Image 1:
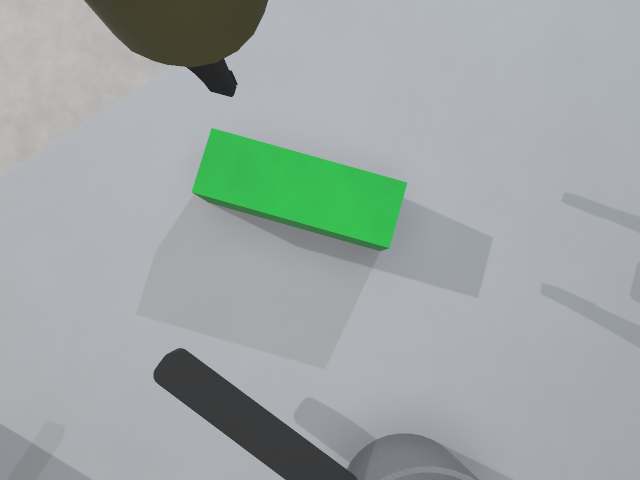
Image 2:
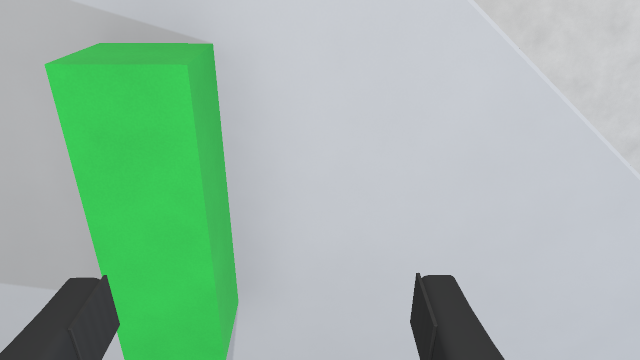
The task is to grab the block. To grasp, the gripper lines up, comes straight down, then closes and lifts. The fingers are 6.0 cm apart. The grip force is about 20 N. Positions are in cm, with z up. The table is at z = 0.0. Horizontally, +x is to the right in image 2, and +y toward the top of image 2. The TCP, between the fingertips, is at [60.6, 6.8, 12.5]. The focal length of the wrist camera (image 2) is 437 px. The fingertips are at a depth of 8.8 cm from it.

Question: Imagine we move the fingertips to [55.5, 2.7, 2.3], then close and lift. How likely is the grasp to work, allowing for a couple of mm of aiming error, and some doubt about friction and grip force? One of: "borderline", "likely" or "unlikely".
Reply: borderline

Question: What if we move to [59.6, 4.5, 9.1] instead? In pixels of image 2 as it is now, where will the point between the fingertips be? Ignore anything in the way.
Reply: [245, 277]

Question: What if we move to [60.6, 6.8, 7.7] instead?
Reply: [280, 187]

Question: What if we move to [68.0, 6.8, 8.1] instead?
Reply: [529, 192]

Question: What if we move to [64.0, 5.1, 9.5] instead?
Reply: [398, 270]
